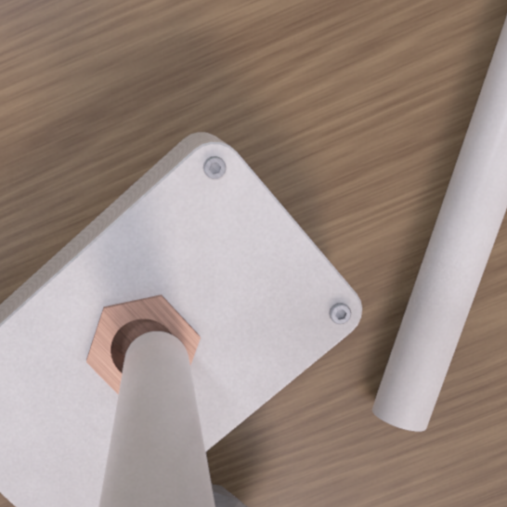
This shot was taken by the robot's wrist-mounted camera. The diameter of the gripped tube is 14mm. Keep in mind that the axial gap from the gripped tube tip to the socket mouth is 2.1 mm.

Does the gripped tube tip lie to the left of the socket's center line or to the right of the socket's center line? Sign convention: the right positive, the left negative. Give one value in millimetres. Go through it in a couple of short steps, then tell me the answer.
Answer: Tip at [156, 363], socket at [143, 350]
Gap along the axis ≈ 2.1 mm
Pushed straight in, it lands at [156, 359]
Its miss has a component of 11.8 px to the right
Scale that way ≈ 4.58 px/mm
Offset = 11.8 / 4.58 = 2.6 mm
Answer: +2.6
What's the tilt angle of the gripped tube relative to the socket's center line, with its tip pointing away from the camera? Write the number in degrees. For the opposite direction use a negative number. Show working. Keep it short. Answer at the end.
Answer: Tip at [156, 363]
50 mm back along its center line: [156, 434]
If it were straight, that would be at [173, 471]
The difference has a component of 37.9 px nearer to the camera
At about 5.76 px/mm, that's 37.9 / 5.76 = 6.6 mm
Its back end leans asin(6.6 / 50) = 8° that way, so its tip points further from the camera
Answer: +8
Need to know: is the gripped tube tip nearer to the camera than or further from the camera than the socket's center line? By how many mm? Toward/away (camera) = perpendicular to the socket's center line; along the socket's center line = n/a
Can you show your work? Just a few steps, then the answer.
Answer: Tip at [156, 363], socket at [143, 350]
Gap along the axis ≈ 2.1 mm
Pushed straight in, it lands at [156, 359]
Its miss has a component of 11.2 px further from the camera
Scale that way ≈ 4.31 px/mm
Offset = 11.2 / 4.31 = 2.6 mm
Answer: 2.6 mm further
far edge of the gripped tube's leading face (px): [160, 394]
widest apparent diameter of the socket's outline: 66 px
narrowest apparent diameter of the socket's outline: 62 px
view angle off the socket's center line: 19 degrees
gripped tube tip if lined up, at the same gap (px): [143, 353]
